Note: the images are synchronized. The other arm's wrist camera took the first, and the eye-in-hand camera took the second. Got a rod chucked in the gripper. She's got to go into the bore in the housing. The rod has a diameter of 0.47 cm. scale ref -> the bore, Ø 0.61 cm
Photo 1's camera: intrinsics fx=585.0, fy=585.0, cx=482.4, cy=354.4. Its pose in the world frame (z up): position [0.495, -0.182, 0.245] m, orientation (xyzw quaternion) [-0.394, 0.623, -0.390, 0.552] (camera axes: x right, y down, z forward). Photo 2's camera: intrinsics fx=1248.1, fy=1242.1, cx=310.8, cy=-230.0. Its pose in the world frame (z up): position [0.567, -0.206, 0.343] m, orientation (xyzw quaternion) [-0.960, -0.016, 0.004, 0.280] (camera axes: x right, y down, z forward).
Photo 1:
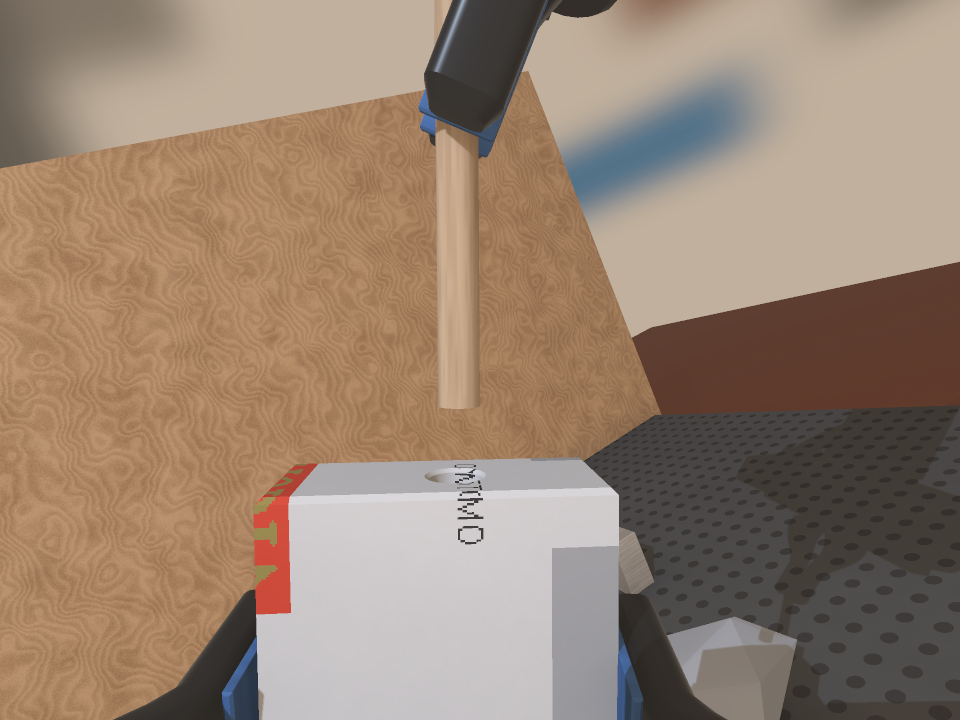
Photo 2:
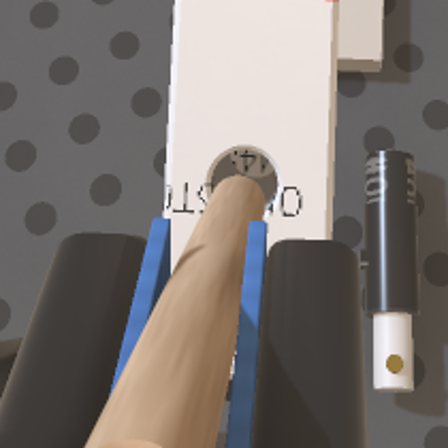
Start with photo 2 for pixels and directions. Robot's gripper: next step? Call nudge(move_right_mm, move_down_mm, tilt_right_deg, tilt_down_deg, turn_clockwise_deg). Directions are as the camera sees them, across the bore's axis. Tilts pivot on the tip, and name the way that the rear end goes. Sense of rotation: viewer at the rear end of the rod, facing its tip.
nudge(0.1, -0.5, 0, 0, 0)
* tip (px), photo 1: (459, 405)
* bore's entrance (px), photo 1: (455, 475)
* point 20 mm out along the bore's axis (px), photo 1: (453, 298)
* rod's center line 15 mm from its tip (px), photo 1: (458, 271)
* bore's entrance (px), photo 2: (244, 185)
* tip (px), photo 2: (237, 204)
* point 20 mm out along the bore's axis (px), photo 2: (230, 224)
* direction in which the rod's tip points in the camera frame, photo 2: [0.00, 0.18, 0.98]
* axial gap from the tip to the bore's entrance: 8 mm
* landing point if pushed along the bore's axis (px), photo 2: (242, 190)
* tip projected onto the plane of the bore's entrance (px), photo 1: (459, 475)

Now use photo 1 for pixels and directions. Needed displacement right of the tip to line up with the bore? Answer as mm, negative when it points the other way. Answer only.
0
